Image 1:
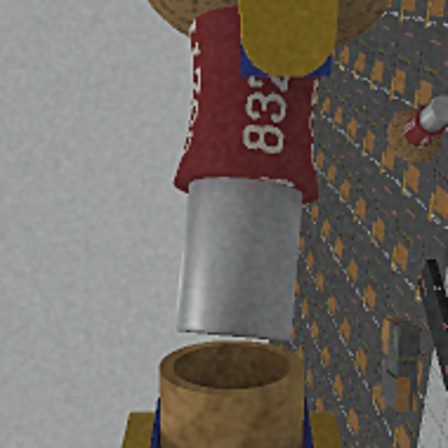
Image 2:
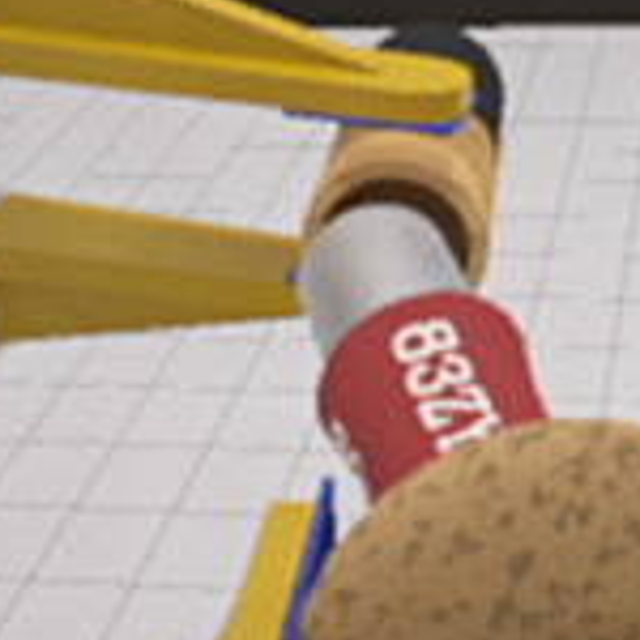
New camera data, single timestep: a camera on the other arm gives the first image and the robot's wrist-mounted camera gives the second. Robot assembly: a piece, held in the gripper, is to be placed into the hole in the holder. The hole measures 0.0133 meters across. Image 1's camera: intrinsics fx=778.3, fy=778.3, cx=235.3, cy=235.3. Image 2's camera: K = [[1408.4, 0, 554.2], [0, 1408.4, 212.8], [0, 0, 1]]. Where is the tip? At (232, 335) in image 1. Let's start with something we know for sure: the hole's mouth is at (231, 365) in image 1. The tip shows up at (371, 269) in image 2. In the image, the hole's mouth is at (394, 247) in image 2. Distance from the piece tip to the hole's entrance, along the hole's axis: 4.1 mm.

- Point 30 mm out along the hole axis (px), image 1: (231, 95)
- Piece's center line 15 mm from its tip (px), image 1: (244, 201)
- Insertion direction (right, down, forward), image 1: [0.00, 0.98, 0.22]
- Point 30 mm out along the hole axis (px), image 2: (347, 446)
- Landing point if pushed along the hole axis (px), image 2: (377, 247)
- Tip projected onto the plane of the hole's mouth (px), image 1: (232, 370)
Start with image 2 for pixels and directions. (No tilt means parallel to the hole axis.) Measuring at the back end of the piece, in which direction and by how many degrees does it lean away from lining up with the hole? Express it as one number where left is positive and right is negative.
-22°
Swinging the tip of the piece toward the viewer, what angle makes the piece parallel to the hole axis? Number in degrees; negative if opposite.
-1
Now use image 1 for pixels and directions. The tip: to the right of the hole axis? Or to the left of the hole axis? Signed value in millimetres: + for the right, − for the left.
0.1
